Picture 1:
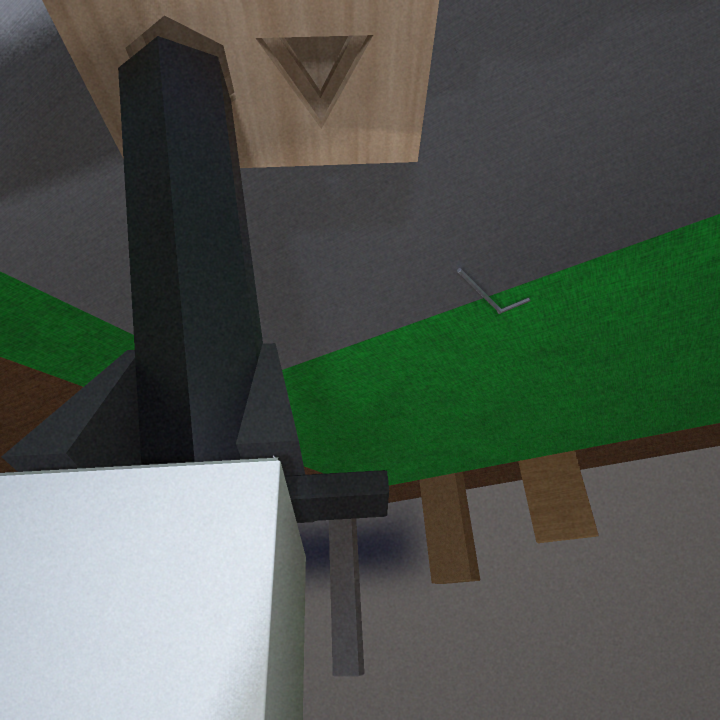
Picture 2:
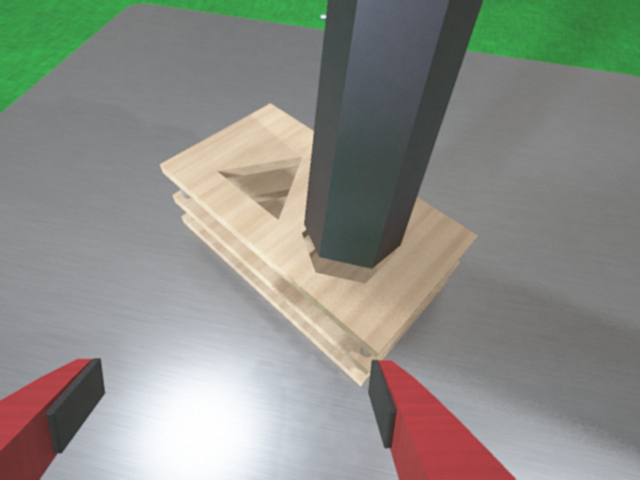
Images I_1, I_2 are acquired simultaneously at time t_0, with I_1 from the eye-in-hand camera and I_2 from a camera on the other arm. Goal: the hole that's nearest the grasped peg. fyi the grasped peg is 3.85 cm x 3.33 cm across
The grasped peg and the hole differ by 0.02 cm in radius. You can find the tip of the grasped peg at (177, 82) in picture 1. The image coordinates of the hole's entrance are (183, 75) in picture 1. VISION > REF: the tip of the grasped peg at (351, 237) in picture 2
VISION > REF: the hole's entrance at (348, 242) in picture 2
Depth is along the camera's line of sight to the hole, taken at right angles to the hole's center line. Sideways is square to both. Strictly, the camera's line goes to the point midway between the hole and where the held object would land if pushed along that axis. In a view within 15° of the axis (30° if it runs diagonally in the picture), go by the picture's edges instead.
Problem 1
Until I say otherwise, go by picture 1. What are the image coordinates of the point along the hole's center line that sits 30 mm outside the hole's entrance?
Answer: (172, 128)

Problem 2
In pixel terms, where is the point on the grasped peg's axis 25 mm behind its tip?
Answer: (183, 141)

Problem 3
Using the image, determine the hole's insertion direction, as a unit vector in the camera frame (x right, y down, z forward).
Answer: [-0.06, -0.88, 0.47]

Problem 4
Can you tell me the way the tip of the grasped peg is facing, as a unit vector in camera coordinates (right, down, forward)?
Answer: [-0.18, -0.95, 0.25]

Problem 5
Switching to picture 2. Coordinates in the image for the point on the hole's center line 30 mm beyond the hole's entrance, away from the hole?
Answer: (357, 191)

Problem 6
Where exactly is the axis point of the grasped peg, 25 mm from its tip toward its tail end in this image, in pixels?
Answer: (363, 181)

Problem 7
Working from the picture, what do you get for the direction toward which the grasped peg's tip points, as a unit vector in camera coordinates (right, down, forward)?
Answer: [-0.11, 0.76, 0.64]

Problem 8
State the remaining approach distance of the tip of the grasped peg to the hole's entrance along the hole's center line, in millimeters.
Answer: 5.6 mm

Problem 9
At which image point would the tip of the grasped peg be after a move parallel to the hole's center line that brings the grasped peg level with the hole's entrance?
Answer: (349, 245)

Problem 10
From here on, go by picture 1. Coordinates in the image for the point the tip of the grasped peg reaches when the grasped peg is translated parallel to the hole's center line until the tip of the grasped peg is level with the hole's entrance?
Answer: (179, 73)

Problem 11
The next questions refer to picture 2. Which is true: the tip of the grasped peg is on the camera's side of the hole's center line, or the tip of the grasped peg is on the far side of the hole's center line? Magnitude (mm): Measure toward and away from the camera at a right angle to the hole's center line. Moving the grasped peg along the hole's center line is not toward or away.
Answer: 1.0 mm to the camera's side

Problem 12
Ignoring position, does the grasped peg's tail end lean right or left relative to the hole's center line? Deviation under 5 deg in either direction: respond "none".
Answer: none

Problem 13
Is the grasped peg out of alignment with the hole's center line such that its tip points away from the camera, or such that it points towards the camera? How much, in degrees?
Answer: 15 deg towards

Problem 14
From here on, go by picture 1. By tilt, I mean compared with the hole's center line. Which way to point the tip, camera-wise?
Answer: Away from the camera.

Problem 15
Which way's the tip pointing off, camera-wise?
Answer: Toward the camera.
